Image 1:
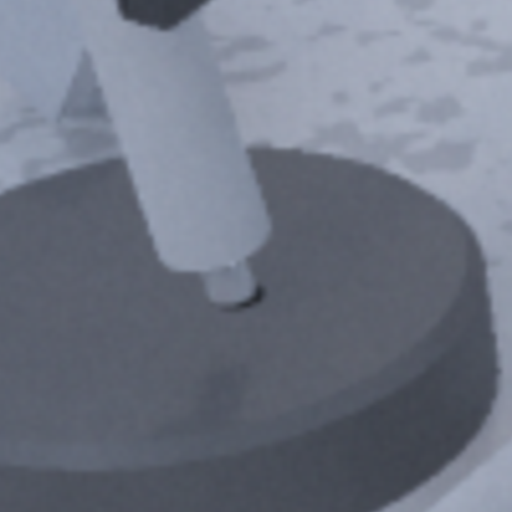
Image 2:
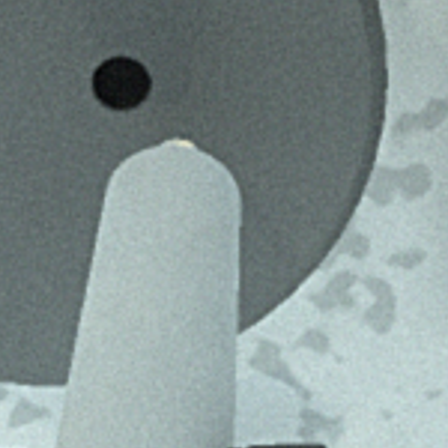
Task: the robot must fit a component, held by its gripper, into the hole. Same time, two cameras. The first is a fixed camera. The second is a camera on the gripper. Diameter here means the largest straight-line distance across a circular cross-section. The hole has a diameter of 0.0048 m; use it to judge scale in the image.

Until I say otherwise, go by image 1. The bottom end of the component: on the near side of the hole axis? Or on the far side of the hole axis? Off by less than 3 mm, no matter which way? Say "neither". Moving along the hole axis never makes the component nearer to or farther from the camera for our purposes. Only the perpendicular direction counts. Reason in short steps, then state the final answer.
Image 1: tip at (232, 293), hole at (238, 295)
Image 2: tip at (177, 160), hole at (121, 84)
Let g be the gap along the axis, d the offset away from image 1's camera, and s the offset to the right in image 1
s ≈ -0.5 mm
In image 1 it looks 0.3 mm out along the axis: 0.87 g + 0.48 d = 0.3
In image 2 it looks 5.3 mm across the axis (right is positive): -0.82 d + 0.57 s = 5.3
Solving: g = 4.1 mm, d = -6.8 mm
Answer: Near side
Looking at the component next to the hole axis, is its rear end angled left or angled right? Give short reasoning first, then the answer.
Tip at (232, 293)
20 mm back along its center line: (172, 112)
If it were straight, that would be at (200, 102)
The difference has a component of 29.2 px left
At about 11.36 px/mm, that's 29.2 / 11.36 = 2.6 mm
Its rear end leans asin(2.6 / 20) = 7° that way, so its tip points right
Answer: Left
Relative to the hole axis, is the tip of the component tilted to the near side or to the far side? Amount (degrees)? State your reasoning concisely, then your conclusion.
Tip at (232, 293)
20 mm back along its center line: (172, 112)
If it were straight, that would be at (200, 102)
The difference has a component of 3.9 px to the near side
At about 4.98 px/mm, that's 3.9 / 4.98 = 0.8 mm
Its rear end leans asin(0.8 / 20) = 2° that way, so its tip points to the far side
Answer: Far side, 2°
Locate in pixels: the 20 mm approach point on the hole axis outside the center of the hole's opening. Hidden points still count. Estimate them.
(206, 109)
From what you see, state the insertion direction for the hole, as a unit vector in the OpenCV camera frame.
[0.02, 0.85, 0.52]
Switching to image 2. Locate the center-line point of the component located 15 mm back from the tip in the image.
(164, 275)
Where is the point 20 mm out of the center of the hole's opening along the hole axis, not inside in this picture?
(107, 196)
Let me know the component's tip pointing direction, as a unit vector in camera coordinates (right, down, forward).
[0.04, -0.51, 0.86]
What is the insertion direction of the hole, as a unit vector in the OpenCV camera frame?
[-0.02, -0.40, 0.91]
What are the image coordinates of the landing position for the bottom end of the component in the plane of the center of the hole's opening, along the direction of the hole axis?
(177, 138)
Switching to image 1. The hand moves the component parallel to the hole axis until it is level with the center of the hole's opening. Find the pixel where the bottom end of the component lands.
(239, 331)
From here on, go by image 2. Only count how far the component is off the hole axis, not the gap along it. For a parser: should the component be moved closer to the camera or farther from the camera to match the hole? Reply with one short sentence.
It should be moved closer to the camera.
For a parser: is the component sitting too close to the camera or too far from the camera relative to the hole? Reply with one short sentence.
It is too far from the camera.
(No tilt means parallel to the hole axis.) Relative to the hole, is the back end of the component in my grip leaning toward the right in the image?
No
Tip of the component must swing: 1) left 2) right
1
